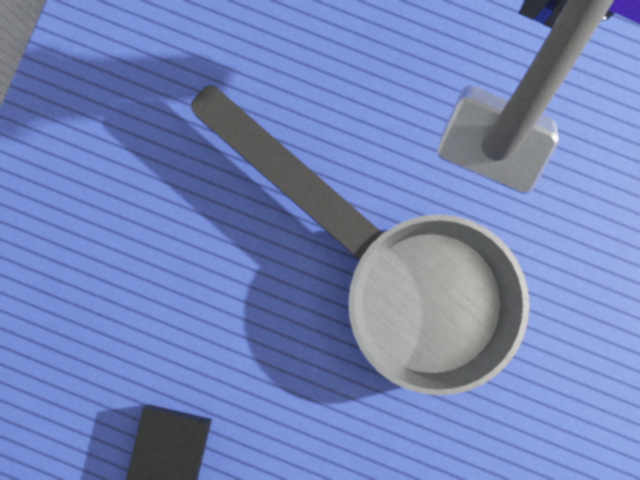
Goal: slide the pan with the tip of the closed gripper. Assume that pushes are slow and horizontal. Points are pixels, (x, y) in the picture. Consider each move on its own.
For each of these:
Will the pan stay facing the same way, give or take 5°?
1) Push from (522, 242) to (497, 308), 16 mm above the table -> No.
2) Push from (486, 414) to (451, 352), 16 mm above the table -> Yes.
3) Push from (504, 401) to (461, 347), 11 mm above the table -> Yes.
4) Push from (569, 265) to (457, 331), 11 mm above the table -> No.
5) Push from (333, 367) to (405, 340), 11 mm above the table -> No.
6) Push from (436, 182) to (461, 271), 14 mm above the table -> No.
